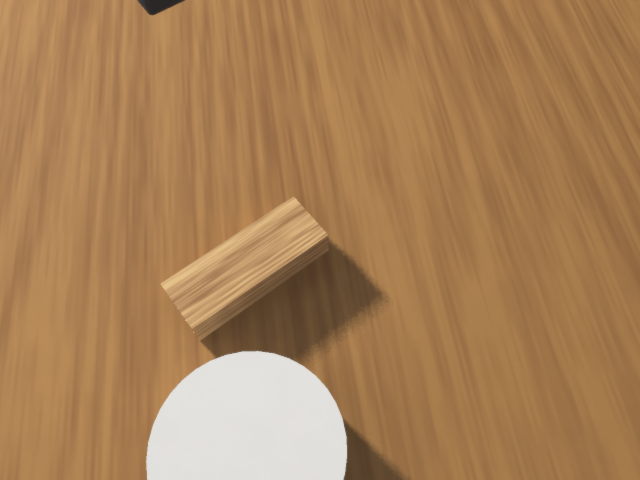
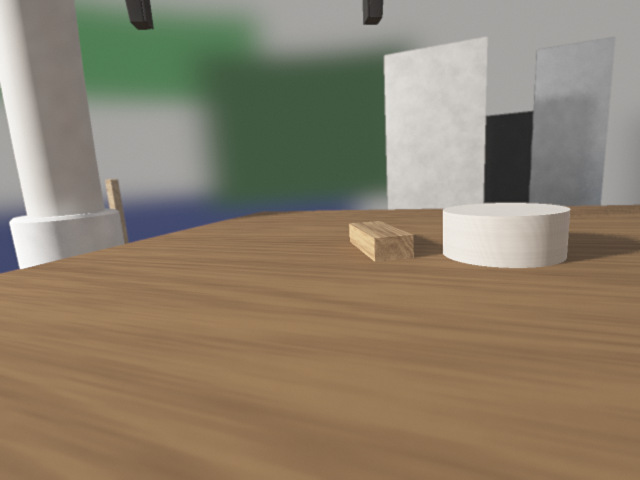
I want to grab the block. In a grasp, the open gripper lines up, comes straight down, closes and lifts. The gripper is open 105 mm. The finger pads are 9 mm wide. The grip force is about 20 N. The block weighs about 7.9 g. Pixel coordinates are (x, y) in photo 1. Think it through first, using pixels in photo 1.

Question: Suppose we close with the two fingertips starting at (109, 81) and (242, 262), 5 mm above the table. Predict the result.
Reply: Way in: a finger hits the block at (252, 248).
Answer: A finger hits the block on the way in.
